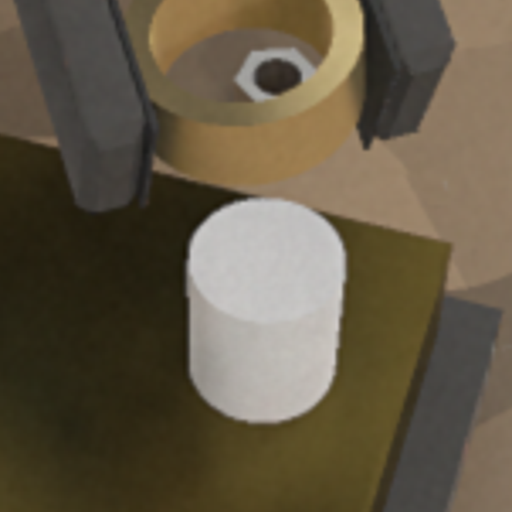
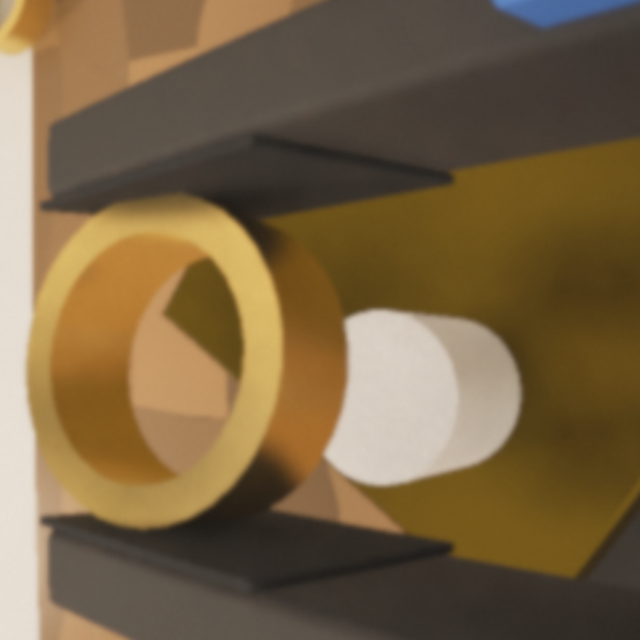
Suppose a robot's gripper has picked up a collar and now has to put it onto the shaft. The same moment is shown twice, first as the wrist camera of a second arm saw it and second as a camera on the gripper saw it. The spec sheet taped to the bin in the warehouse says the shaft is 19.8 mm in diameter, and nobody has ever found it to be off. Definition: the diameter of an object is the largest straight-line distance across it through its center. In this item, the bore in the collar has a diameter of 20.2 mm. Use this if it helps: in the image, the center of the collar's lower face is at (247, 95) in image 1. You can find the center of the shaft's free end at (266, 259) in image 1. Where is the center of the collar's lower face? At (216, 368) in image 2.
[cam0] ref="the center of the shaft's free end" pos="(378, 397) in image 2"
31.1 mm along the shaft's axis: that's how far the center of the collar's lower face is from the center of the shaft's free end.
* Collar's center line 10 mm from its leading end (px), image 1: (241, 33)
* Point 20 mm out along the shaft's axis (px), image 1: (272, 153)
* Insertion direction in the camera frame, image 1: [0.00, 0.53, 0.85]
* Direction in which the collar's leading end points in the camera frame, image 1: [0.08, 0.51, 0.86]
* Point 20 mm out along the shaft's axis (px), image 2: (284, 403)
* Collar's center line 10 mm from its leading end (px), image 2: (140, 358)
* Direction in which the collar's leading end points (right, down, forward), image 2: [0.68, 0.09, 0.73]
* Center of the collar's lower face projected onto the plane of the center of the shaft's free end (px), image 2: (378, 367)
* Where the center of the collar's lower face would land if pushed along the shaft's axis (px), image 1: (241, 266)
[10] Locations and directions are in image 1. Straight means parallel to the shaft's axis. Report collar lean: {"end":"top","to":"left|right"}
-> {"end":"top","to":"left"}
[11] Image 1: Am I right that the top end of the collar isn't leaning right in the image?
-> Yes
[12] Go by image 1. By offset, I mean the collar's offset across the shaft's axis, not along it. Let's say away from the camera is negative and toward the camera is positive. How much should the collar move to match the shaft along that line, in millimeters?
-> -1 mm
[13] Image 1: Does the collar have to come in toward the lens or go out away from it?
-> out
